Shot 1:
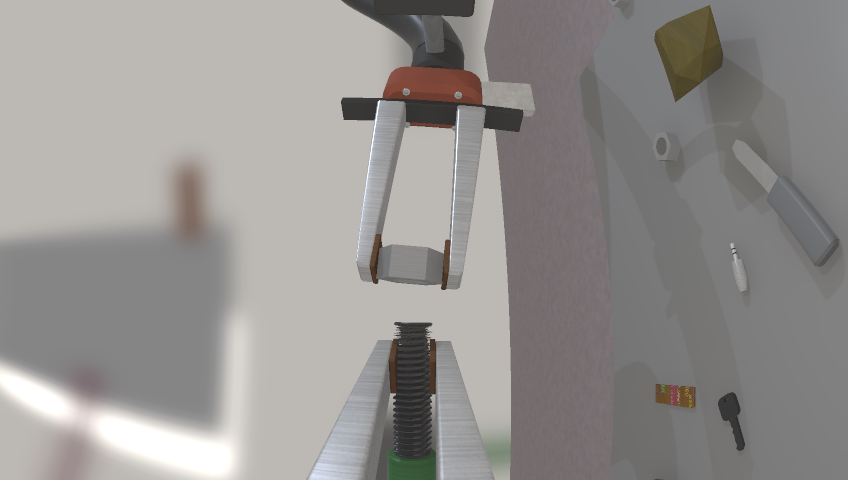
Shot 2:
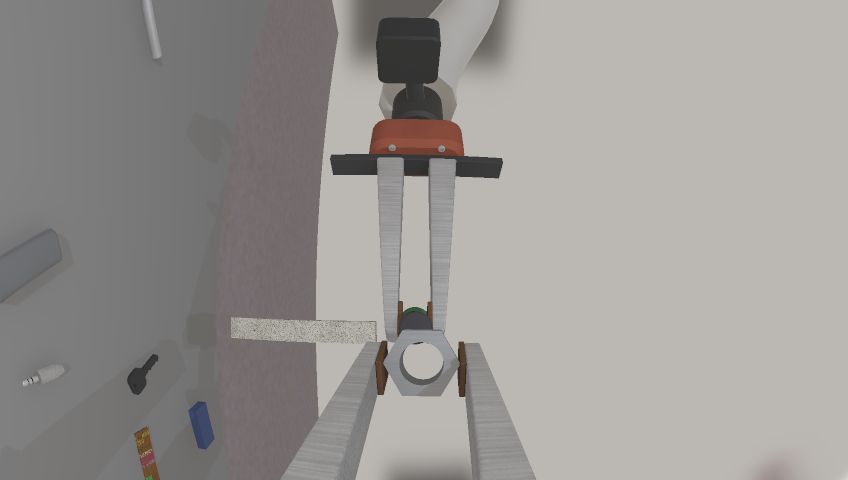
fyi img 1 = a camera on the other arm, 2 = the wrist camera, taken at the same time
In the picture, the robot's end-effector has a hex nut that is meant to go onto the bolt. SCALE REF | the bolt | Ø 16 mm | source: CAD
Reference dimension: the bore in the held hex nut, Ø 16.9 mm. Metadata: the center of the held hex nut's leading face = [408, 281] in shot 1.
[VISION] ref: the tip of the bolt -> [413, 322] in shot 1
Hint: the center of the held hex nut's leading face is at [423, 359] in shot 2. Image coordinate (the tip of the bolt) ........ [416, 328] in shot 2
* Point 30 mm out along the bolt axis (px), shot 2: [417, 332]
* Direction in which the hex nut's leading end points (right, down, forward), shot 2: [0.04, 0.18, 0.98]
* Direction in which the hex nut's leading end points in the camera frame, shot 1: [-0.09, 0.98, -0.18]
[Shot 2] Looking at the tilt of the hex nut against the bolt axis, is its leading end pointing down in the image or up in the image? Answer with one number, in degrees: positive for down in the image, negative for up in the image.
1
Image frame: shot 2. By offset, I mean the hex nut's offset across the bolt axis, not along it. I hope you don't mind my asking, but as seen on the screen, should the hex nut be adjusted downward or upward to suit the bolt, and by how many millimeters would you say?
Upward, 12.5 mm
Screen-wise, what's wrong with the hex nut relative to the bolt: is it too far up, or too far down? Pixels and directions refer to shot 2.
It's too far down on the screen.
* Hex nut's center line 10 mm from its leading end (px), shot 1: [410, 259]
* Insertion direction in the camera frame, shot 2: [-0.04, 0.16, 0.99]
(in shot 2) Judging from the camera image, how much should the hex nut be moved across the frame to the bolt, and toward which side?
2.6 mm toward the left
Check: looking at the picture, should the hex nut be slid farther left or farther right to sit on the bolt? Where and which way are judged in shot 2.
Farther left
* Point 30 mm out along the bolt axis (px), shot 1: [414, 248]
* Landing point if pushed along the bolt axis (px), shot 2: [421, 354]
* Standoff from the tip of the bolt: 17.9 mm
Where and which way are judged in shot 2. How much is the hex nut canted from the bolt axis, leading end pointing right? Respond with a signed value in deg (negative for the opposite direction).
5
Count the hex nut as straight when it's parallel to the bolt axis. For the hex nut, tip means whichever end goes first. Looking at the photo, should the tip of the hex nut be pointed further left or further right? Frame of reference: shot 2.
It should be pointed further left.
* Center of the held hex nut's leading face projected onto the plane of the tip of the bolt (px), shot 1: [408, 322]
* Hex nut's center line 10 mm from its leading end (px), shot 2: [421, 362]
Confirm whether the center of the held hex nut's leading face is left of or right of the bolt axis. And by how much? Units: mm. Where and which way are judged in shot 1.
2.0 mm left
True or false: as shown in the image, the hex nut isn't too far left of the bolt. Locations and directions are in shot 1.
False
